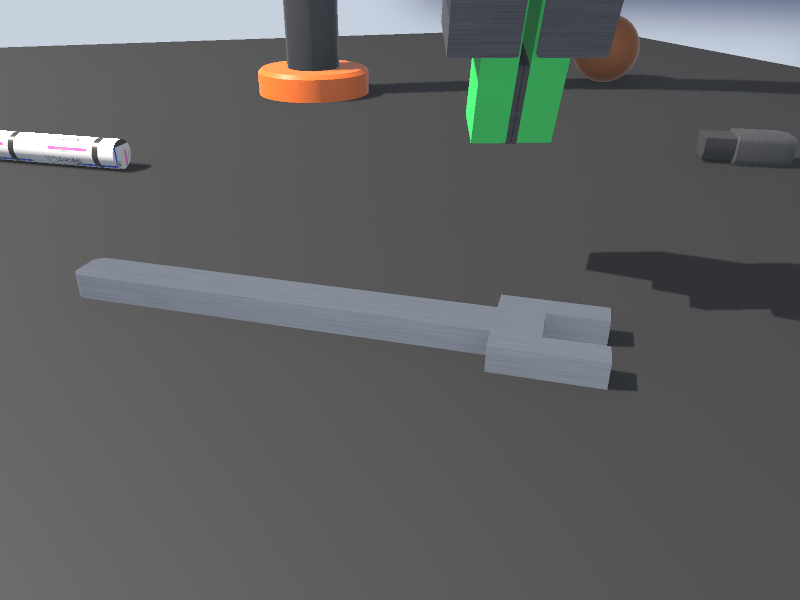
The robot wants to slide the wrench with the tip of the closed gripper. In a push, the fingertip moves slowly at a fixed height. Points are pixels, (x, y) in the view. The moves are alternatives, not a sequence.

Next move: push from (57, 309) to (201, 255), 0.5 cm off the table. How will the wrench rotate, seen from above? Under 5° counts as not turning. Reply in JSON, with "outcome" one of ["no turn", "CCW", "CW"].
{"outcome": "CW"}

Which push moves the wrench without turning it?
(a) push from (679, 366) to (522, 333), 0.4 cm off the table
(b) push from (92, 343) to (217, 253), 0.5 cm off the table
(a)

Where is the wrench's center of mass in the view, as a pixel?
(348, 311)

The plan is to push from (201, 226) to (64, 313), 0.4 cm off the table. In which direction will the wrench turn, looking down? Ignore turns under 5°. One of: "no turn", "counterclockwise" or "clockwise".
counterclockwise

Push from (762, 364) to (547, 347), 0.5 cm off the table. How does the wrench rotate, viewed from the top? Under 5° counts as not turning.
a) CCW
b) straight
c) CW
b
